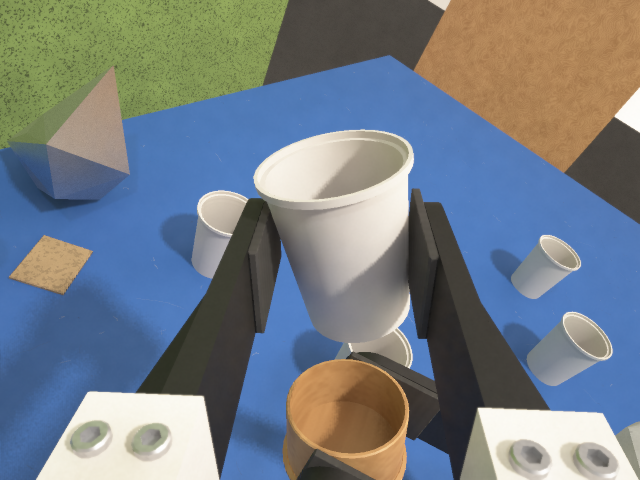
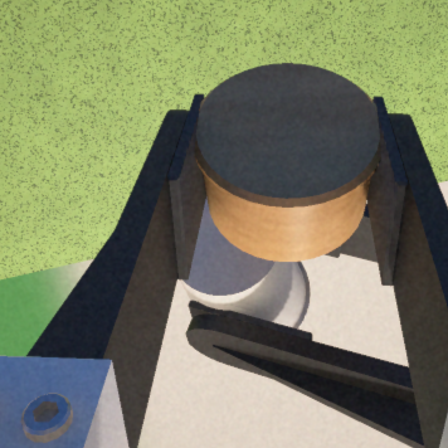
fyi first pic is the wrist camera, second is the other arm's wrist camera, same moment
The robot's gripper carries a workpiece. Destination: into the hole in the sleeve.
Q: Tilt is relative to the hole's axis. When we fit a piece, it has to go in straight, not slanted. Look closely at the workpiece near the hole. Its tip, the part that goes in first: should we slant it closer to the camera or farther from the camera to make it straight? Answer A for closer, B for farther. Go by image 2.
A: B
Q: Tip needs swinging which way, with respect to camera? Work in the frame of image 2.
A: Away from the camera.
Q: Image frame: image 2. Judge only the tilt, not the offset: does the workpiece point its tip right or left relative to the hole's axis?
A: Left
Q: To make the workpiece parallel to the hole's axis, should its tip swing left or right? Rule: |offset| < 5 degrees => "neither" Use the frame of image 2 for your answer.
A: Right
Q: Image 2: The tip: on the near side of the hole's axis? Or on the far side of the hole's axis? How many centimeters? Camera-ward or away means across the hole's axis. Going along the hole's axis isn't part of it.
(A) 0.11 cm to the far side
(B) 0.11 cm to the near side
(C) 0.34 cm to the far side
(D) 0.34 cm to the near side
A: C
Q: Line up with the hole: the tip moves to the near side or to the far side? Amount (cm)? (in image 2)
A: 0.34 cm to the near side
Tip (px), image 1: (358, 306)
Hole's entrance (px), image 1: (347, 402)
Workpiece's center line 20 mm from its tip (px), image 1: (349, 253)
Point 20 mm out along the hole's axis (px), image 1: (350, 353)
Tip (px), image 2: (224, 240)
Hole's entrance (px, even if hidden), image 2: (286, 193)
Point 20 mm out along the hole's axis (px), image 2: (285, 239)
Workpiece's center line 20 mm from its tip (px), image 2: (237, 265)
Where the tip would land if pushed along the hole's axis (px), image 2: (217, 186)
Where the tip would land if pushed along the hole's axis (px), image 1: (354, 363)
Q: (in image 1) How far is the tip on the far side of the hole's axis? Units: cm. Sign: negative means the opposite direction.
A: 1.64
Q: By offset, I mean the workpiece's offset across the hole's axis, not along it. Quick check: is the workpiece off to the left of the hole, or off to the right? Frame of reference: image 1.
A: It's off to the right.
